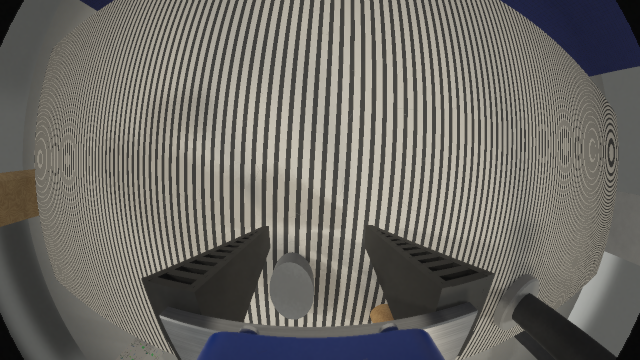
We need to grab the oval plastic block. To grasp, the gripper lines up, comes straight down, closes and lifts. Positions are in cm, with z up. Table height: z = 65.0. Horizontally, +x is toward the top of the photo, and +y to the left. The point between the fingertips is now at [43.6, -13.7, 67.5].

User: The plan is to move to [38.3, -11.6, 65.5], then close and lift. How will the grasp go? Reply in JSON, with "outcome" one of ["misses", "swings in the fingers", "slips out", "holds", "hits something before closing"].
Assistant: {"outcome": "holds"}
